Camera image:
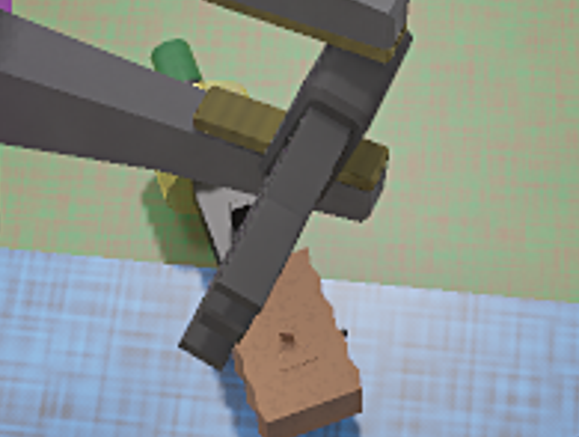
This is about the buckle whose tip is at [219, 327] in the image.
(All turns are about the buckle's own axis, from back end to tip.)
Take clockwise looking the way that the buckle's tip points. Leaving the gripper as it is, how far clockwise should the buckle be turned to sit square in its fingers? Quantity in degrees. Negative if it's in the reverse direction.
+17
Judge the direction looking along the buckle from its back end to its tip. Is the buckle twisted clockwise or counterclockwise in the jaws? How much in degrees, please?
17° counterclockwise
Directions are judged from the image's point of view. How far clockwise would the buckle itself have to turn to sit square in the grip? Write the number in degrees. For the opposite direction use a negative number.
-17
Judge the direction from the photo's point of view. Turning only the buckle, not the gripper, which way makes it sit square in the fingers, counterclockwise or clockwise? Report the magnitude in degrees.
17° counterclockwise
